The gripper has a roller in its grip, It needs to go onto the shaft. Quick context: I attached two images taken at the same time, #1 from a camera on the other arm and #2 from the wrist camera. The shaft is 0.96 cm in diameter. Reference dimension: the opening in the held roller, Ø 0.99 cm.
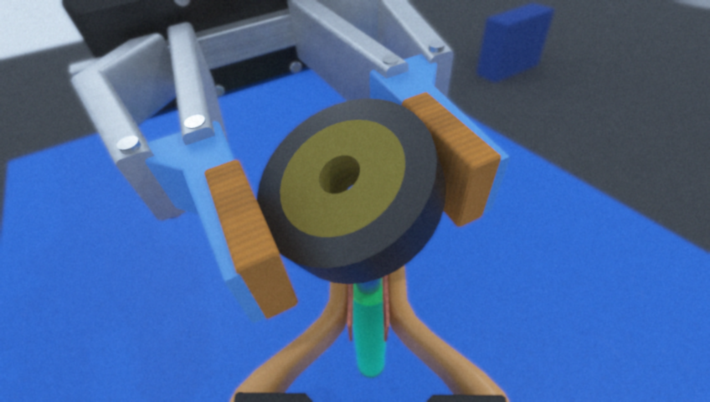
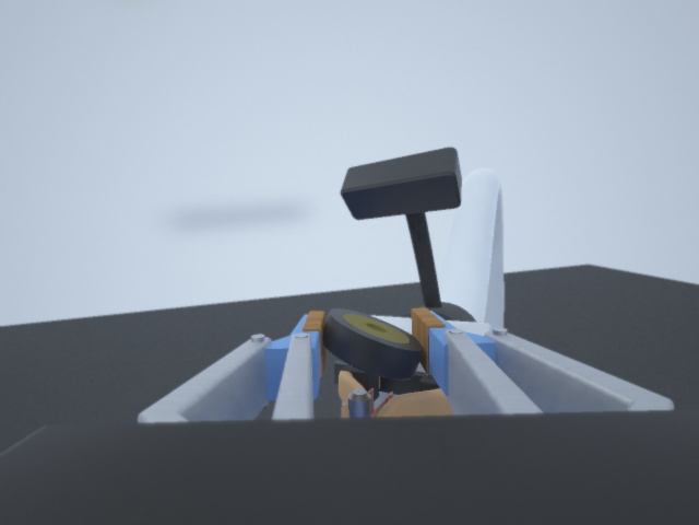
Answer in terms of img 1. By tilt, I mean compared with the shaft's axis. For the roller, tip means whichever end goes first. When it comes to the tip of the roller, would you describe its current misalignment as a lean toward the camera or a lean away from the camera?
Away

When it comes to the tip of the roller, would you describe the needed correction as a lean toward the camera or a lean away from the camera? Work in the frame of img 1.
Toward

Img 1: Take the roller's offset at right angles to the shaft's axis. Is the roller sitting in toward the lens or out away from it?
in

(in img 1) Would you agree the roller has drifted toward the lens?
Yes

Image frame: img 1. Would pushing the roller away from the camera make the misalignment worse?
No

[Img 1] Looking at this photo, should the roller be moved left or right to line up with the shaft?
It should be moved right.

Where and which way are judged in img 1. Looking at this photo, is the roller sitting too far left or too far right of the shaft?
It's sitting too far left.

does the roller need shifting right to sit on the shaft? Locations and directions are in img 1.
yes

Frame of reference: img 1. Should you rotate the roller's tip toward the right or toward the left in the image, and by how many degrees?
Toward the left, 19°

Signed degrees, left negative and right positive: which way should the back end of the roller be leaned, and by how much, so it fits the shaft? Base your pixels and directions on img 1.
+19°
